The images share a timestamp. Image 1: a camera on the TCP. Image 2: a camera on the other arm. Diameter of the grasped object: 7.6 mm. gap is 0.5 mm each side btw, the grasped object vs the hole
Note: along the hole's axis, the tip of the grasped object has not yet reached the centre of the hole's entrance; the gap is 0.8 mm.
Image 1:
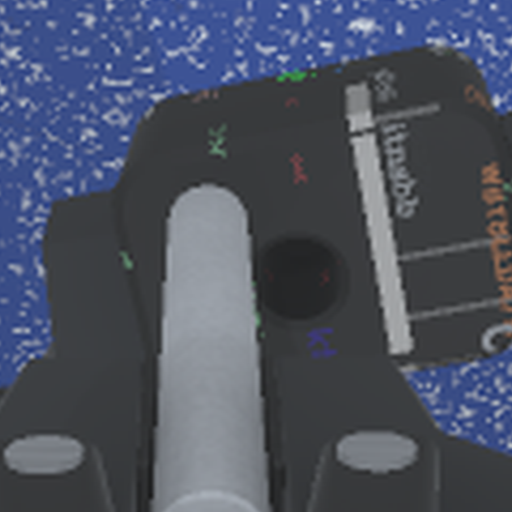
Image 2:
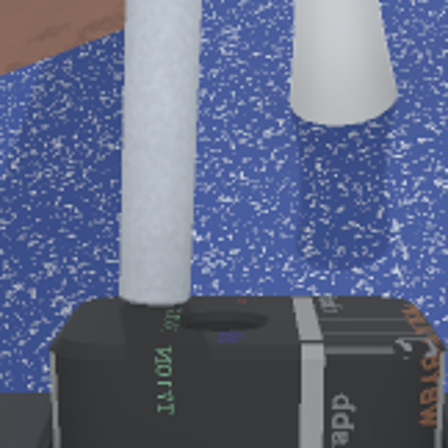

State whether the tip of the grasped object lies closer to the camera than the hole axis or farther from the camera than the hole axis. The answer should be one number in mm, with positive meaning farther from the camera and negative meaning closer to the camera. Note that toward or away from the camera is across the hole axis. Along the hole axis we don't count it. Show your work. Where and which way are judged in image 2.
Image 2: tip at [154, 299], hole at [221, 320]
Image 1: tip at [208, 223], hole at [298, 282]
Let g be the gap along the axis, d the offset away from image 2's camera, and s the offset to the right in image 2
s ≈ -6.9 mm
In image 2 it looks 2.3 mm out along the axis: 0.98 g + 0.2 d + 0.01 s = 2.3
In image 1 it looks -5.5 mm out along the axis: 0.32 g - 0.92 d - 0.24 s = -5.5
Solving: g = 0.8 mm, d = 8.0 mm
Answer: 8.0
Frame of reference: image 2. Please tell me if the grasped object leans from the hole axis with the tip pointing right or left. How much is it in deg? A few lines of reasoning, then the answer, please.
Tip at [154, 299]
20 mm back along its center line: [160, 104]
If it were straight, that would be at [149, 103]
The difference has a component of 11.0 px right
At about 9.85 px/mm, that's 11.0 / 9.85 = 1.1 mm
Its rear end leans asin(1.1 / 20) = 3° that way, so its tip points left
Answer: Left, 3 degrees
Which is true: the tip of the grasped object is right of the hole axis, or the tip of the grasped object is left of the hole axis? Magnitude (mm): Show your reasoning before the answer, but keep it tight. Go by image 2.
Tip at [154, 299], hole at [221, 320]
Gap along the axis ≈ 0.8 mm
Pushed straight in, it lands at [154, 306]
Its miss has a component of 66.5 px left
Scale that way ≈ 9.6 px/mm
Offset = 66.5 / 9.6 = 6.9 mm
Answer: Left, 6.9 mm
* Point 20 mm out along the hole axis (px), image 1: [296, 355]
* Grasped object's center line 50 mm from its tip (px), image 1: [210, 418]
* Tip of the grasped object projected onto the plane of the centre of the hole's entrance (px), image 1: [208, 220]
